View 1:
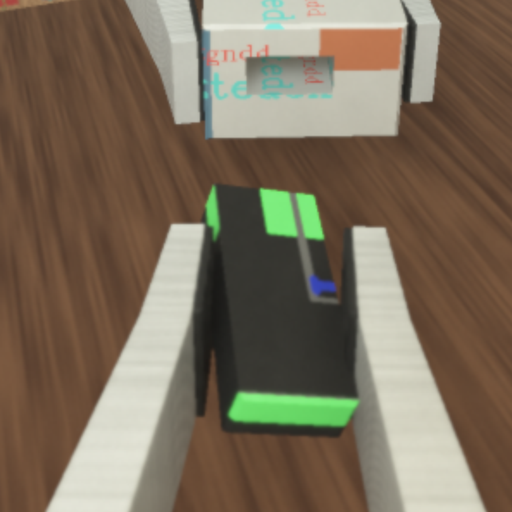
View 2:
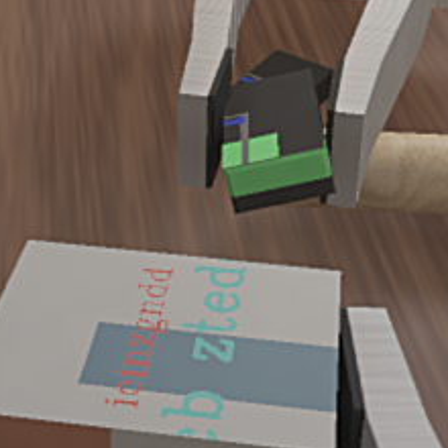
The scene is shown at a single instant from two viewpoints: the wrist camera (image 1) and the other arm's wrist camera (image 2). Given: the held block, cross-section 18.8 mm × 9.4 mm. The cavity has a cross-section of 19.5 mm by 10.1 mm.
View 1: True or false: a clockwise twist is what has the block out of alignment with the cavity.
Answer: True

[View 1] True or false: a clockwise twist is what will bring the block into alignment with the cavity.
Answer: False

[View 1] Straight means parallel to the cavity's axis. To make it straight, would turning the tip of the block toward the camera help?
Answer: No

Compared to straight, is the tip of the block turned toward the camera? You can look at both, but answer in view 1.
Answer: Yes

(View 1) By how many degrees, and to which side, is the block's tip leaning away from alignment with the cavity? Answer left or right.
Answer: 5 degrees, left

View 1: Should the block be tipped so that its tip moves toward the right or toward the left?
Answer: Its tip should move toward the right.

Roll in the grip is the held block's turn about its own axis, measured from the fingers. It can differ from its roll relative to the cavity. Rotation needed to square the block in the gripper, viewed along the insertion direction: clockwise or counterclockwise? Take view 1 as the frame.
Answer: Counterclockwise

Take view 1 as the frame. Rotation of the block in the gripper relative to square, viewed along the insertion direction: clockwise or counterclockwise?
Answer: Clockwise

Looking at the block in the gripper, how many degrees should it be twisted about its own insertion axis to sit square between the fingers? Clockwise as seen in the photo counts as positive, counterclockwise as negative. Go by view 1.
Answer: -17°

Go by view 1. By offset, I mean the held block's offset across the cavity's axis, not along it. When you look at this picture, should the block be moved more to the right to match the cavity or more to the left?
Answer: right

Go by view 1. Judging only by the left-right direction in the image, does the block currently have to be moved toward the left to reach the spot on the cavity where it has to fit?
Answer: No

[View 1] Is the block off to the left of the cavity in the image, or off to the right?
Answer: It's off to the left.
